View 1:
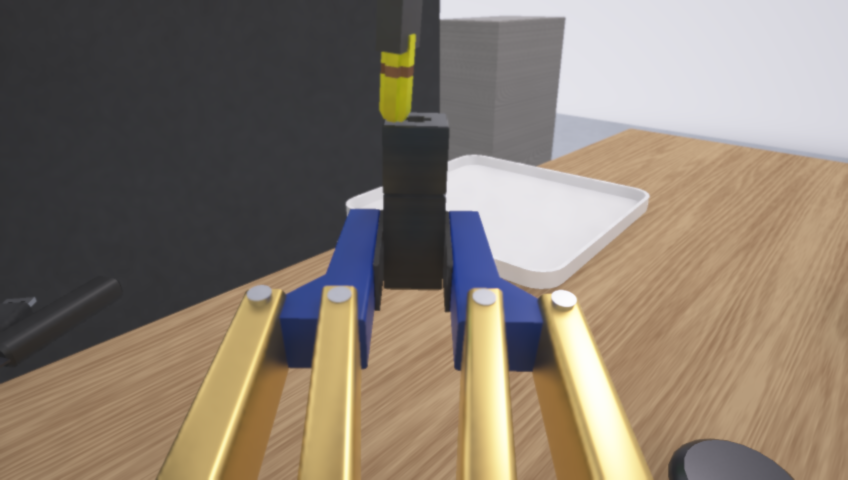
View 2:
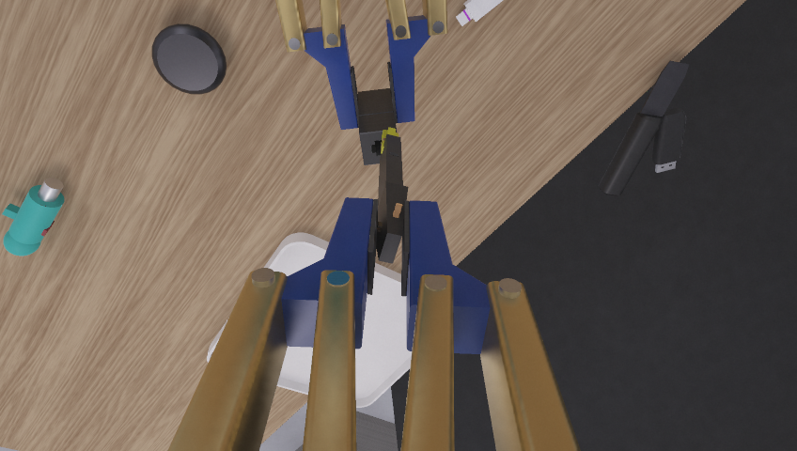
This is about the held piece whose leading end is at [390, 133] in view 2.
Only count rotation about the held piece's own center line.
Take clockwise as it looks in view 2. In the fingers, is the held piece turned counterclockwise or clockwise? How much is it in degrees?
12.6° clockwise
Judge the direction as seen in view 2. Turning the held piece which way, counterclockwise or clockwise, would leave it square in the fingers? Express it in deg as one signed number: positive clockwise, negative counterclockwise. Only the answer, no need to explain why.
-12.6
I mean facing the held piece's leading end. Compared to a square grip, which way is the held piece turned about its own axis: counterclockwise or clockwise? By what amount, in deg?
12.6° counterclockwise
